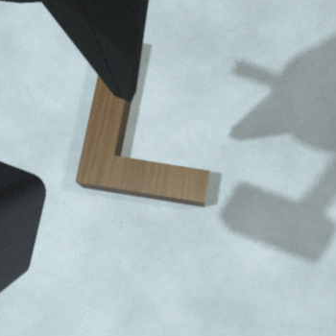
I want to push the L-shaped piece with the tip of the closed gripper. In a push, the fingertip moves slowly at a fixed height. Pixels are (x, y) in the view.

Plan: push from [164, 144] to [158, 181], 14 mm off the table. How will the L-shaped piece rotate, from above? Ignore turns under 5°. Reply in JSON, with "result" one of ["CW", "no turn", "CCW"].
{"result": "CW"}
